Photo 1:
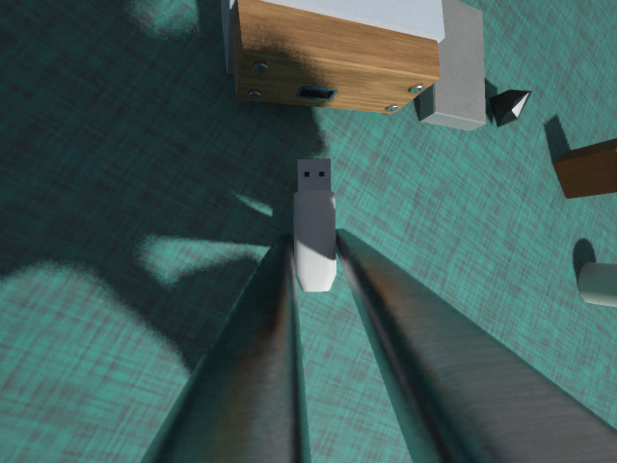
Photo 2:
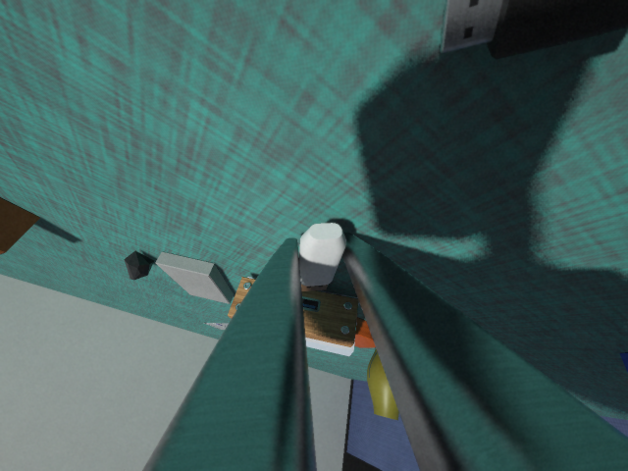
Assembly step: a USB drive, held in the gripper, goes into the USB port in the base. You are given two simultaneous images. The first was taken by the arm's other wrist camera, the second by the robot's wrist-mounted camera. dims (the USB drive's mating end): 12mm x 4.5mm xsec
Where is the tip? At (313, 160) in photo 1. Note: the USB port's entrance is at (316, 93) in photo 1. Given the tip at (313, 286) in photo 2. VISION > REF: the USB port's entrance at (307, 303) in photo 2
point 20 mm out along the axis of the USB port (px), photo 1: (322, 148)
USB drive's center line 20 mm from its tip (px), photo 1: (314, 215)
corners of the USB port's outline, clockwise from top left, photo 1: (303, 87), (334, 91), (329, 98), (298, 95)
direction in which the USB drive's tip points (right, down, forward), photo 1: [-0.01, -1.00, 0.02]
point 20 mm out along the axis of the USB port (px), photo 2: (305, 290)
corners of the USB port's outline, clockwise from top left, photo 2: (297, 297), (318, 301), (317, 310), (295, 305)
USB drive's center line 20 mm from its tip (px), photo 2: (317, 268)
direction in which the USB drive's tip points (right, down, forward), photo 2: [-0.05, 0.51, 0.86]
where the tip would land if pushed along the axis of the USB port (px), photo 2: (313, 302)
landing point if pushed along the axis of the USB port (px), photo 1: (306, 94)

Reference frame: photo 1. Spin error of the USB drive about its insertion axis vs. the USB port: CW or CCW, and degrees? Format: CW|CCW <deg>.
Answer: CCW 18

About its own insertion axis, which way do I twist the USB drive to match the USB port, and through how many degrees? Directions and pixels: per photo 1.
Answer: Clockwise, through 18 degrees.

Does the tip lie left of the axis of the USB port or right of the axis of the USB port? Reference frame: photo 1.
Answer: left

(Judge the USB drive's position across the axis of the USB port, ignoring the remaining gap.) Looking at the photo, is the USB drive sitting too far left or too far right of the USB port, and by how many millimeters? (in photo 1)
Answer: Too far left, 4 mm

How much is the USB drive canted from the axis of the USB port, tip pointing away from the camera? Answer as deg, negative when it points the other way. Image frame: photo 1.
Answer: +2

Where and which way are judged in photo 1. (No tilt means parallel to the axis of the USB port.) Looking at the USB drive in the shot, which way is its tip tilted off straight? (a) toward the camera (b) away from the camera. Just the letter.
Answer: b
